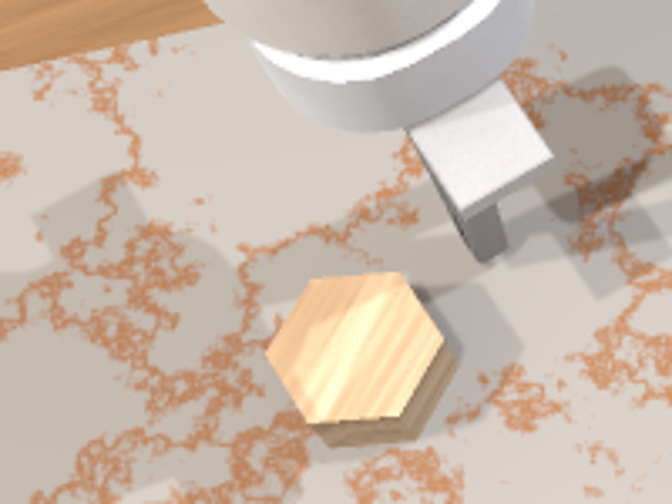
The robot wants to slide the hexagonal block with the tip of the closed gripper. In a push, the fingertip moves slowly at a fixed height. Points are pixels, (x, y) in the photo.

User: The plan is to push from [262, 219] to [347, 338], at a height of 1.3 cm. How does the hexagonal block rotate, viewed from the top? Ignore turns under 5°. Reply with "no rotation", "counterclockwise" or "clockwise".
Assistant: no rotation
